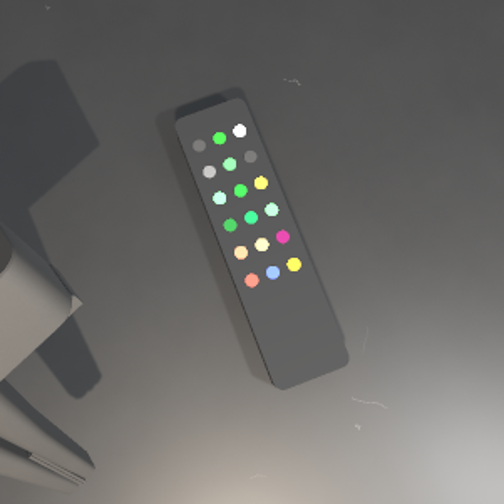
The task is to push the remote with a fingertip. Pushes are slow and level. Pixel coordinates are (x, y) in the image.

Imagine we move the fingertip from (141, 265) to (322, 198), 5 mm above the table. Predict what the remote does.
It slides, and turns clockwise by about 45° (seen from above).
